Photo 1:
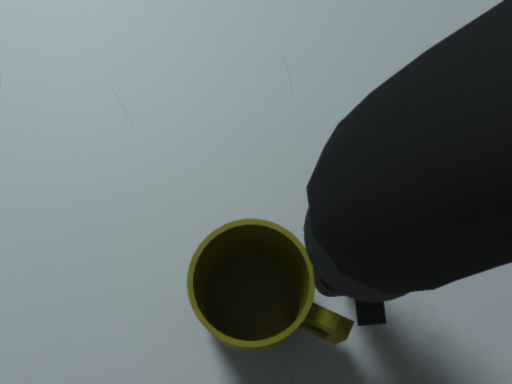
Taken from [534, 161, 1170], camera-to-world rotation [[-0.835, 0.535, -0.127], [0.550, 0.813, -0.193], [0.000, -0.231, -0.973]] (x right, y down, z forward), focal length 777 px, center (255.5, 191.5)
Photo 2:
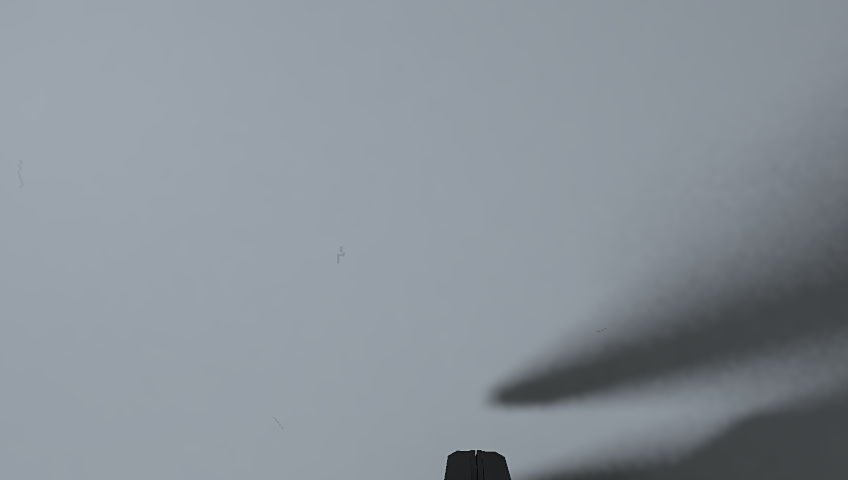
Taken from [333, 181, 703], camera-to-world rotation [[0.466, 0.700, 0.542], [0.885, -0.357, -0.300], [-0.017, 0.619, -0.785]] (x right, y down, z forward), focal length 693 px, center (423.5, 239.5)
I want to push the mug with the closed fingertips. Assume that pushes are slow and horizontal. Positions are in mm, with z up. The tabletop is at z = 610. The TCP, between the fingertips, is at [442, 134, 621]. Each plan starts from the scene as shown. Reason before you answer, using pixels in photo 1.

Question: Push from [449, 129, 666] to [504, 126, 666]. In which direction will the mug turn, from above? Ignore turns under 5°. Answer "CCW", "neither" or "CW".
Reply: Center of mass: [260, 296]
Path: [337, 261] to [264, 304]
Looking along the push, its line passes 6 mm left of the center of mass.
Pushing on the left turns it clockwise.
Answer: CW

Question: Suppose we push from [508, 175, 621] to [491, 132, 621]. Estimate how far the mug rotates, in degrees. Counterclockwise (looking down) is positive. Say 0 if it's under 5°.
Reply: Center of mass: [260, 296]
Path: [298, 372] to [283, 306]
Looking along the push, its line passes 15 mm right of the center of mass.
Pushing on the right turns it counterclockwise.
Answer: 11
